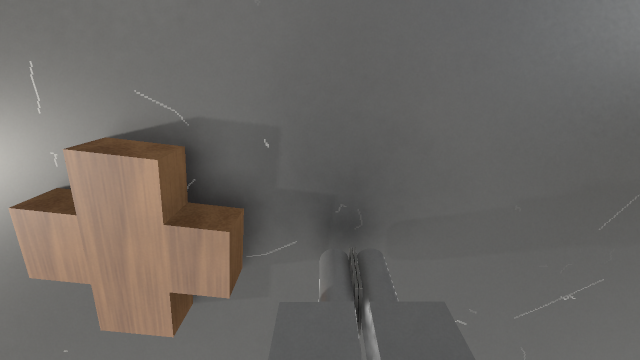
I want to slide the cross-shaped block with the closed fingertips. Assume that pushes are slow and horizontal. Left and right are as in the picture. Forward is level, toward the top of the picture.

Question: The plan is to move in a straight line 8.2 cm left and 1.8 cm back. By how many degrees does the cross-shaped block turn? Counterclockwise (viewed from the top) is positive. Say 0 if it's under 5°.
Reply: -40

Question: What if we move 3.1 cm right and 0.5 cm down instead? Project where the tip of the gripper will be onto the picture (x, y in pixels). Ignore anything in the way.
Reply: (426, 260)

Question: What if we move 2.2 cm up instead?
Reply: (357, 313)
